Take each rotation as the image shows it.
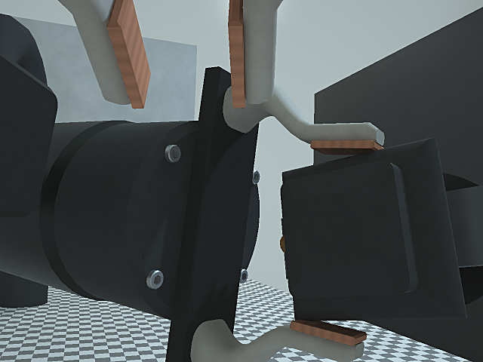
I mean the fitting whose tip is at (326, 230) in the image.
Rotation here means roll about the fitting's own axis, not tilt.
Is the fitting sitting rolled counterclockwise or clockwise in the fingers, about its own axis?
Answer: counterclockwise

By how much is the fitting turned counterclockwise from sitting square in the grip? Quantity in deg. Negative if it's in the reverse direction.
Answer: +13
